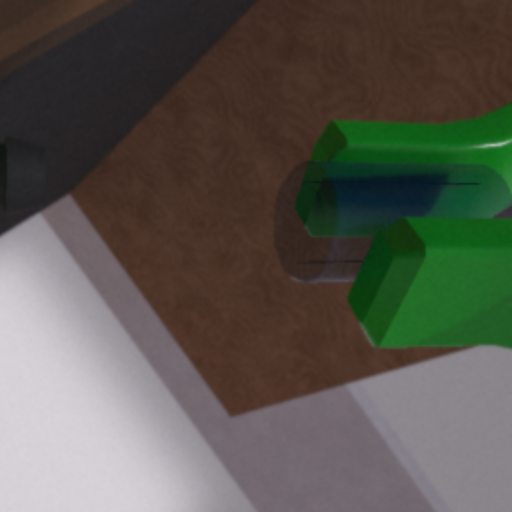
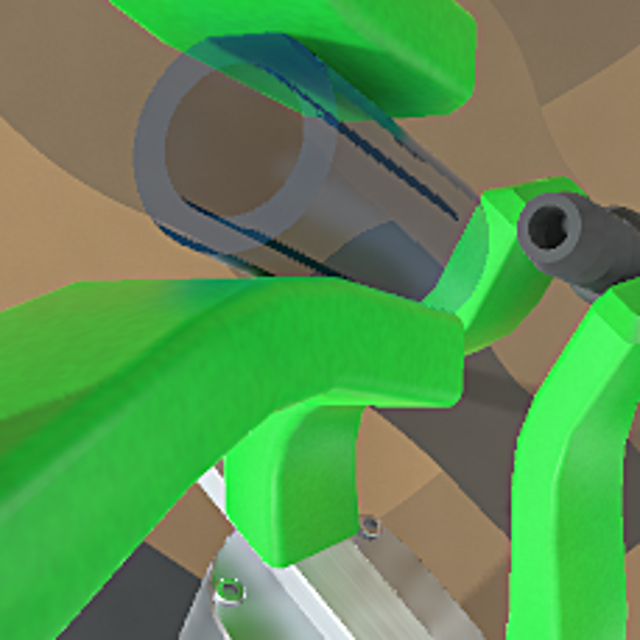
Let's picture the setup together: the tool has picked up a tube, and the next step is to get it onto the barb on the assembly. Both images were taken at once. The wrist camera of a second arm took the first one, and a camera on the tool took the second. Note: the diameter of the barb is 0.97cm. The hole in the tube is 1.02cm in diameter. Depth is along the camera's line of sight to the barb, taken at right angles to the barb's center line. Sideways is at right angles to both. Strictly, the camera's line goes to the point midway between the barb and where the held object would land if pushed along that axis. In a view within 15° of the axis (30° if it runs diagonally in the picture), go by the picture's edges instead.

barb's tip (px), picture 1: [42, 176]
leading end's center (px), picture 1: [301, 222]
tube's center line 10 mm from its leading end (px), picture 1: [371, 222]
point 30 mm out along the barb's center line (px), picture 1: [271, 183]
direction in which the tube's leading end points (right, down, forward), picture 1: [-0.97, 0.04, -0.26]
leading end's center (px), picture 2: [407, 249]
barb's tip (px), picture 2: [548, 227]
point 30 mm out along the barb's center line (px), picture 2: [413, 163]
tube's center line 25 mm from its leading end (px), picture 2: [233, 139]
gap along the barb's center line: 31.9 mm
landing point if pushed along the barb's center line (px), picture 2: [552, 297]
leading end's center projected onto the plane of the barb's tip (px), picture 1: [46, 216]
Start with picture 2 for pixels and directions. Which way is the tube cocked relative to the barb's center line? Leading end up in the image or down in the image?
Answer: down
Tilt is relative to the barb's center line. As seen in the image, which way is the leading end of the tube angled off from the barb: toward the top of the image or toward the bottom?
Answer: bottom
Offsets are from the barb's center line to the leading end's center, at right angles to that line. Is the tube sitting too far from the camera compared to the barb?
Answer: No
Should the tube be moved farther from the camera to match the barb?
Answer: Yes
